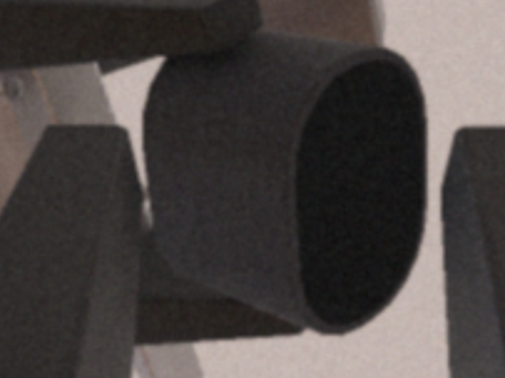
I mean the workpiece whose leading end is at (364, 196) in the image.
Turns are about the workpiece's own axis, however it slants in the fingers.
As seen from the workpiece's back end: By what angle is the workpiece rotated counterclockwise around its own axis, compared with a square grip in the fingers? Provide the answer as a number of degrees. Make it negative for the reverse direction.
10.0

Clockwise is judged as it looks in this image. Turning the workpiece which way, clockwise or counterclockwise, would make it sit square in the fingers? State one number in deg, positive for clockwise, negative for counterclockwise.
-10.0
